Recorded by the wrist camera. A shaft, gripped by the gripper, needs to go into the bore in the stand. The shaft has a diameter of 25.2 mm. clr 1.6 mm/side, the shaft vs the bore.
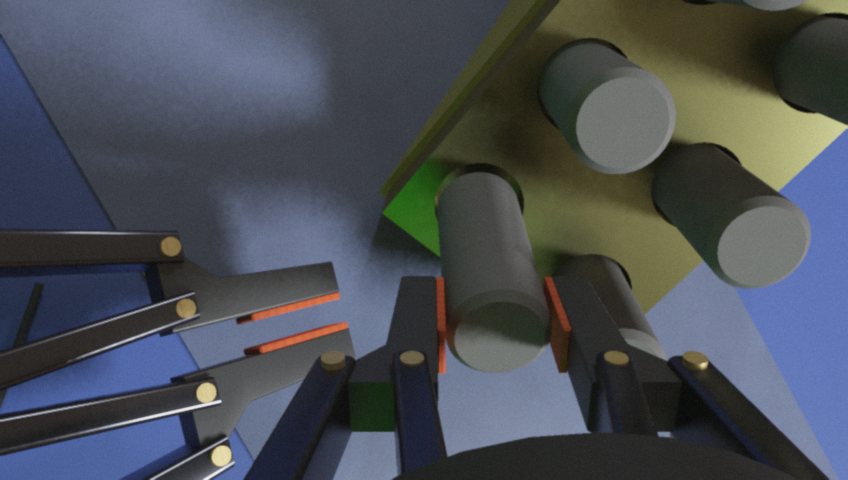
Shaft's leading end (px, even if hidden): (477, 206)
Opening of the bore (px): (479, 206)
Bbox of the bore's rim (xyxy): [434, 162, 524, 247]
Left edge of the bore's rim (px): (434, 210)
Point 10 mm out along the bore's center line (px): (480, 217)
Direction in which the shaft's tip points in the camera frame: [-0.02, -0.53, 0.85]
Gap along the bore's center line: 2.6 mm
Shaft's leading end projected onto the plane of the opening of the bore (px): (476, 203)
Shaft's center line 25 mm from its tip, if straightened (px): (479, 236)

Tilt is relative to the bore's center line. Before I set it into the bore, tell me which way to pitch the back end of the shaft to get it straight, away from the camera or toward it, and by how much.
Toward the camera by 9°

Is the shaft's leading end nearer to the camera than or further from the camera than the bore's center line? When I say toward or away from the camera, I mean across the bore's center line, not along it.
Nearer

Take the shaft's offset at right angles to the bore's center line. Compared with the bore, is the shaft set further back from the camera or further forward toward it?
Further forward

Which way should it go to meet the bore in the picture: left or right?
Right

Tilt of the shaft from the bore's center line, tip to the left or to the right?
Left

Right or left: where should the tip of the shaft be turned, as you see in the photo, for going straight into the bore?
right
